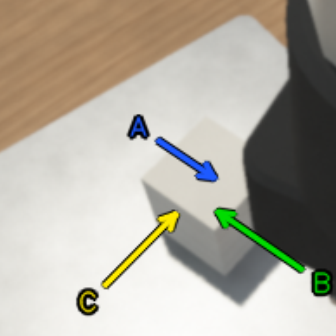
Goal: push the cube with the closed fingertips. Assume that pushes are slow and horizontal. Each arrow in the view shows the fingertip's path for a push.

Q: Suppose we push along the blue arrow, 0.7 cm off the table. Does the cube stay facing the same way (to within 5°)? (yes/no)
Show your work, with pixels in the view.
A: The push goes from (158, 140) to (213, 177).
In the view, it goes mostly right.
The center of mass is at (215, 196). Projected to the push's height, it's at (219, 213).
The push's line passes above the center of mass.
Pushing right, above the center of mass, turns it clockwise.
Answer: no
